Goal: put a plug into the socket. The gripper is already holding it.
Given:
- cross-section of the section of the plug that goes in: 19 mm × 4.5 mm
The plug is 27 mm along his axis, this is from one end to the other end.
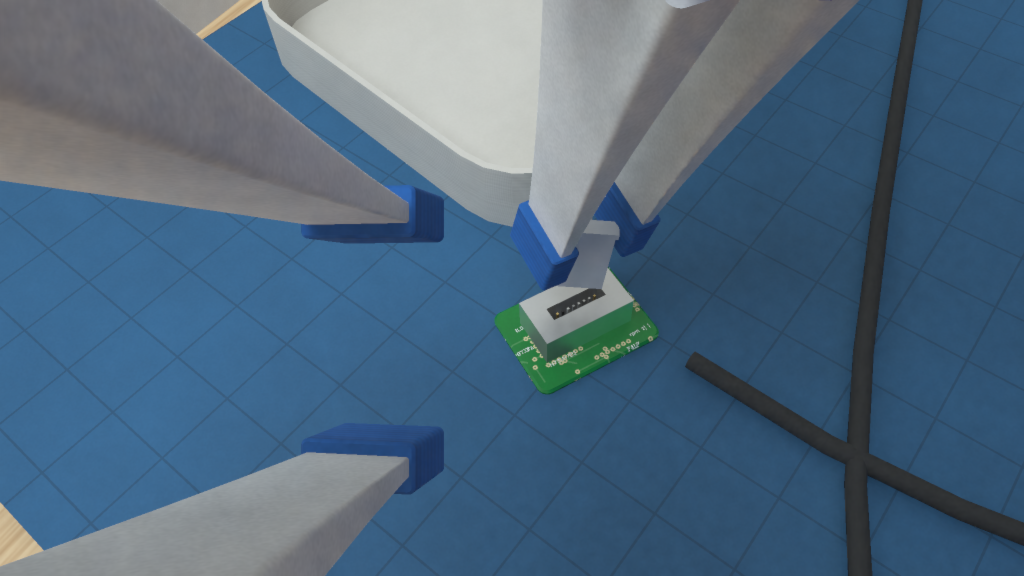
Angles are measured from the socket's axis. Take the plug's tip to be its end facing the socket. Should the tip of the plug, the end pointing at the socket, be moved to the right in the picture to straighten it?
Yes
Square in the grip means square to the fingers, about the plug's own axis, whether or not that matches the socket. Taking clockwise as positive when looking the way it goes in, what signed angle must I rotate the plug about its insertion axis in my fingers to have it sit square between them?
-31°
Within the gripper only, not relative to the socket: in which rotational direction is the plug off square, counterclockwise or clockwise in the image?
Clockwise
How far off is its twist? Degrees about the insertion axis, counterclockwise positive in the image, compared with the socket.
-31
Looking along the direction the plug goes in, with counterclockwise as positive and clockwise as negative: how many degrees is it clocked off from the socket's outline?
-31°
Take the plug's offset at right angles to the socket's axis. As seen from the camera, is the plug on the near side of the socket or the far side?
near
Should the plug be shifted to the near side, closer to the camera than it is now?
No
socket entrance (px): [576, 301]
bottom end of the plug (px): [570, 281]
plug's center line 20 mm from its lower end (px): [579, 241]
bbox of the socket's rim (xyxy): [546, 284, 605, 320]
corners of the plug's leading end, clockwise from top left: [540, 273], [601, 277], [601, 289], [539, 285]
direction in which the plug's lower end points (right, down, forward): [-0.07, 0.57, 0.82]
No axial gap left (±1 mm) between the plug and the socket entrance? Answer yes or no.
no
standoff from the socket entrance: 13 mm
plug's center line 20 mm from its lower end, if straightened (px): [572, 240]
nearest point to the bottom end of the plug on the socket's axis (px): [577, 278]
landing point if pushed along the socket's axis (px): [569, 305]
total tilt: 6°
